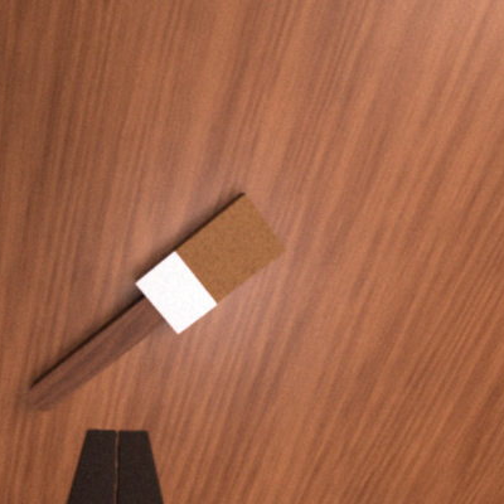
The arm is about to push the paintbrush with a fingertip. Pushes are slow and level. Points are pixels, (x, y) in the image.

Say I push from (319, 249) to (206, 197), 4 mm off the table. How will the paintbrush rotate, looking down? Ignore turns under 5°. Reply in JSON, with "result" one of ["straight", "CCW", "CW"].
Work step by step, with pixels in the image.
In the image, it goes mostly left.
The center of mass is at (158, 304).
The push's line passes above the center of mass.
Pushing left, above the center of mass, turns it counterclockwise.
Answer: {"result": "CCW"}
